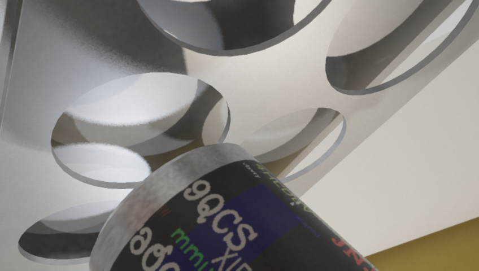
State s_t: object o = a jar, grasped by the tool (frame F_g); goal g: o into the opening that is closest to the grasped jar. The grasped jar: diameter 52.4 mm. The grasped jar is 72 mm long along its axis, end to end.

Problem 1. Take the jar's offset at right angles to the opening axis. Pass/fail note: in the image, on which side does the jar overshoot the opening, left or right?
Right
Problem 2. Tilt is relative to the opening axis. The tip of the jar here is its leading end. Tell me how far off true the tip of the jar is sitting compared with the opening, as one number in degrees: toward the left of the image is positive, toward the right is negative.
22°
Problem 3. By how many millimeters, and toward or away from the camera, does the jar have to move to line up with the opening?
7.3 mm away from the camera.
